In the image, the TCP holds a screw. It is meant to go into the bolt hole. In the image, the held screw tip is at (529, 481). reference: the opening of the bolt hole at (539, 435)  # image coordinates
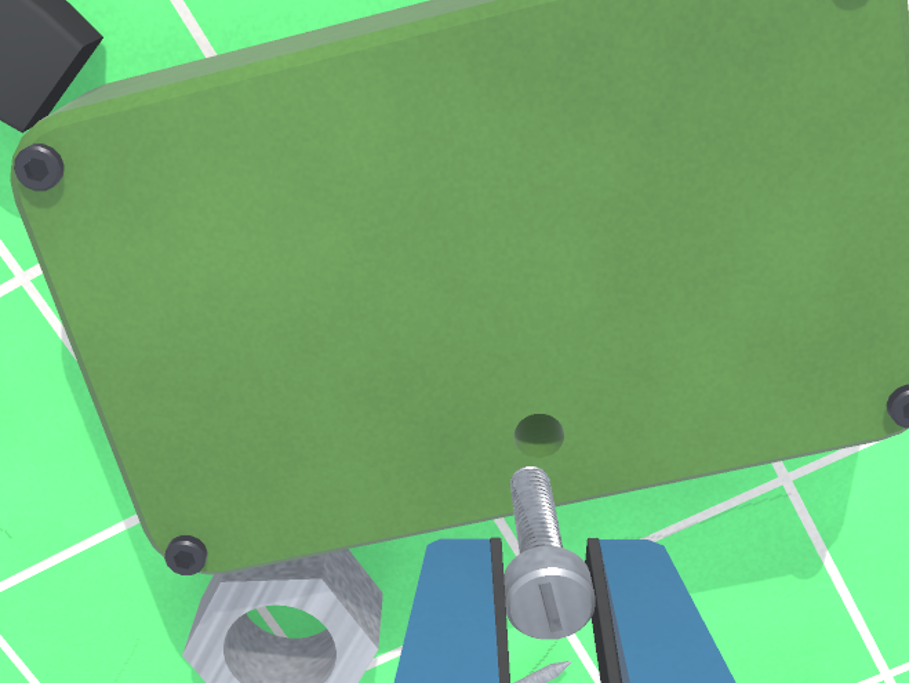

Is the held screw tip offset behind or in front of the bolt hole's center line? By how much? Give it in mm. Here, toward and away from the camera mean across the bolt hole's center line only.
1.5 mm behind

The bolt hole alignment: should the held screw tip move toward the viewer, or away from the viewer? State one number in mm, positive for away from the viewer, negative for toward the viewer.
-1.5

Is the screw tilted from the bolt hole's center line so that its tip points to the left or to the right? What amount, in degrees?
1° left

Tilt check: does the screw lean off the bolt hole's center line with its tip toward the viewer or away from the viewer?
toward

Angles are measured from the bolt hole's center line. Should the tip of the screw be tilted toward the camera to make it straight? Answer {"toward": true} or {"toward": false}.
{"toward": false}

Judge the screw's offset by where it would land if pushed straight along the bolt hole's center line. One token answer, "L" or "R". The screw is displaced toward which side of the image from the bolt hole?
L

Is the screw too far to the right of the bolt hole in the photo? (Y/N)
N
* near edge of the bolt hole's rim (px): (535, 413)
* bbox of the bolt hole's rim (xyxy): [514, 413, 564, 457]
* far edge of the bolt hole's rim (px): (542, 457)
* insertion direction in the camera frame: [0.03, -0.33, 0.94]
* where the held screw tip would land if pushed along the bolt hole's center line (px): (524, 447)
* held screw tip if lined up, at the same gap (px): (544, 469)
